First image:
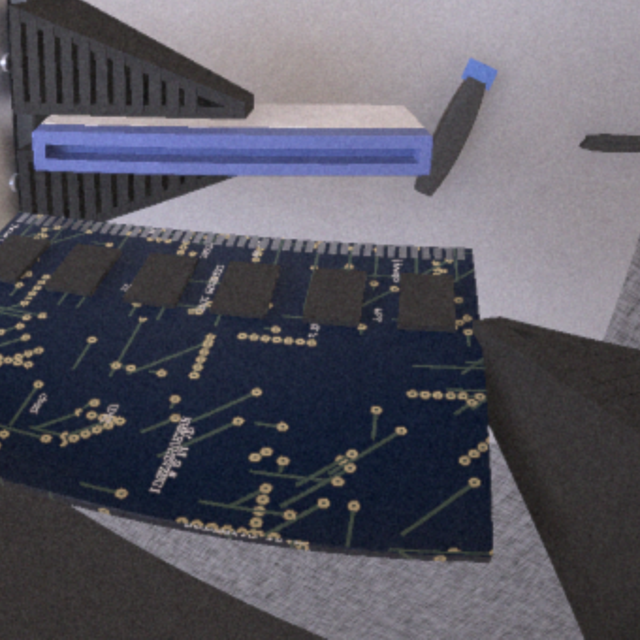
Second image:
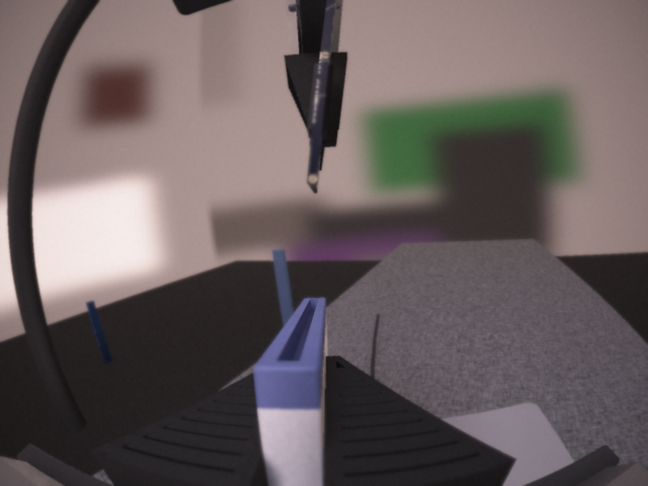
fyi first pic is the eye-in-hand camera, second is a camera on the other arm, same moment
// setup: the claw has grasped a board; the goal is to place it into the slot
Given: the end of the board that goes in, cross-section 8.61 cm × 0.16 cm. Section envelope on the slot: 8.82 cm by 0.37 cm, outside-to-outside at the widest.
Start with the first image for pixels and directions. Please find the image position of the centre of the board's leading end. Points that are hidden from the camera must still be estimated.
(229, 237)
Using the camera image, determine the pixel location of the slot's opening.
(231, 155)
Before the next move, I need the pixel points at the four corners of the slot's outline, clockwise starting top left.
(45, 144), (420, 148), (418, 163), (46, 159)
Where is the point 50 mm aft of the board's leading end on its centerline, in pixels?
(131, 441)
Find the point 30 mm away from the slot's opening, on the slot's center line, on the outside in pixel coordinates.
(229, 204)
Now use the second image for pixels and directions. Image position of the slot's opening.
(307, 315)
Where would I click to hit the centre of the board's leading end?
(314, 191)
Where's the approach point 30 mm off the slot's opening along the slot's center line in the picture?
(304, 215)
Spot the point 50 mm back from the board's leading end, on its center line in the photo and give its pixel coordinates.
(329, 44)
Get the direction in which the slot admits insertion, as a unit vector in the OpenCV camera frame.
[0.04, 1.00, -0.08]
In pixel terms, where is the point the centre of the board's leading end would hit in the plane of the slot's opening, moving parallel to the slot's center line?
(318, 314)
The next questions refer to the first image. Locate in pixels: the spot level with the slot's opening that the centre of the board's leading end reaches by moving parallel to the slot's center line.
(232, 169)
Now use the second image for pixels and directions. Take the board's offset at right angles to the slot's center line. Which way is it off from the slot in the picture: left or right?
Right
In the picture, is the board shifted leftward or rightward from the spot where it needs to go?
It's shifted rightward.
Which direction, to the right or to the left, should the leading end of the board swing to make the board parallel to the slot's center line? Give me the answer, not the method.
right
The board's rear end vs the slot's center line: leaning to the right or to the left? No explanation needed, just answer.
right
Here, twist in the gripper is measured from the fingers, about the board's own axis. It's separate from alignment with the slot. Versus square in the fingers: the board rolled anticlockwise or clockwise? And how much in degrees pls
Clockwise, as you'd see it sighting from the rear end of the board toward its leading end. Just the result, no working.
anticlockwise, 1.6 degrees
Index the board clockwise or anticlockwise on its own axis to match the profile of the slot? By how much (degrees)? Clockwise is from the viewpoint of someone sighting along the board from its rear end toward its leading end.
clockwise, 2.5 degrees
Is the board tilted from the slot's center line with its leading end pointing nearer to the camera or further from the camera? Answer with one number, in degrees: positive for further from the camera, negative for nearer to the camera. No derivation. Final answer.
13.1
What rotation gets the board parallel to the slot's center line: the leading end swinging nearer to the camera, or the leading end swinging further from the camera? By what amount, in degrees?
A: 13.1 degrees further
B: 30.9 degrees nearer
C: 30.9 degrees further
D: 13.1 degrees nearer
D
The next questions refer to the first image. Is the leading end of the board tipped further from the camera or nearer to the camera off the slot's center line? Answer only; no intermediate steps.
nearer
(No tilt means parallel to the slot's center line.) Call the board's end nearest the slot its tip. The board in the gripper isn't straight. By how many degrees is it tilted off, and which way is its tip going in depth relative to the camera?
8.2°, tip toward the camera
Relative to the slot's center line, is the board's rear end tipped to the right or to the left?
left
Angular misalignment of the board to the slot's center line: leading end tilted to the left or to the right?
right
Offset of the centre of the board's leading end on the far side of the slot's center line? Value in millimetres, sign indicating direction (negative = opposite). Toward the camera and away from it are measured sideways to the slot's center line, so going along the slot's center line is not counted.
3.4
